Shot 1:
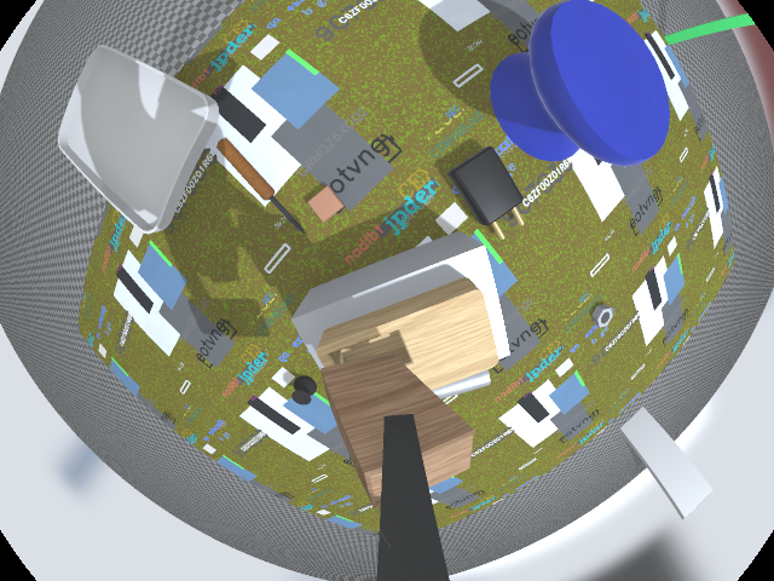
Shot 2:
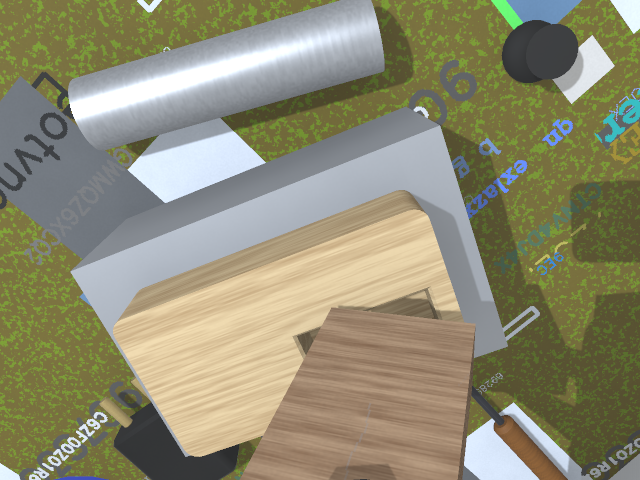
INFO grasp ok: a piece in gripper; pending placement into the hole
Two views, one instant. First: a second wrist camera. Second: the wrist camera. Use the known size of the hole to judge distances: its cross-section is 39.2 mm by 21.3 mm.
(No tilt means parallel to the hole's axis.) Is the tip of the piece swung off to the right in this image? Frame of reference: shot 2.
Yes.

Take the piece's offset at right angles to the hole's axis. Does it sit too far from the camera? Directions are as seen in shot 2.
No.

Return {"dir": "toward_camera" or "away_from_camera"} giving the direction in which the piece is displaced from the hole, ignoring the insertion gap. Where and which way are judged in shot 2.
{"dir": "toward_camera"}

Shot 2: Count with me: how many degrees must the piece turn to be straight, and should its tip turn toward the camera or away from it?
3 degrees, away from the camera.

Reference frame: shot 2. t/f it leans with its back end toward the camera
false

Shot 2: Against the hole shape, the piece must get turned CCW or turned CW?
CCW

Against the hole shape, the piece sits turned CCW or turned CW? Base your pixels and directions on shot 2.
CW
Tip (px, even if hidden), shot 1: (358, 375)
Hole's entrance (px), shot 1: (370, 359)
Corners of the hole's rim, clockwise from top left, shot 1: (329, 354), (397, 330), (411, 362), (346, 383)
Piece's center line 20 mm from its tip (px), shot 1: (370, 394)
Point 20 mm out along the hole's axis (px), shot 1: (369, 382)
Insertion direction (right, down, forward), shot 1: [-0.03, -0.35, 0.94]
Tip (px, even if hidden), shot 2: (402, 342)
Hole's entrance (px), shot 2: (374, 345)
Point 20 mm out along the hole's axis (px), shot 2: (384, 388)
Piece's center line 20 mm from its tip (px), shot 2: (386, 394)
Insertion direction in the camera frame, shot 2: [-0.03, -0.35, 0.94]
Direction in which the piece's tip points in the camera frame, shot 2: [0.32, -0.46, 0.83]
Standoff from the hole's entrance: 7.3 mm
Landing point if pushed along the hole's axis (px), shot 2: (397, 328)
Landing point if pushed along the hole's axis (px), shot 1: (359, 367)
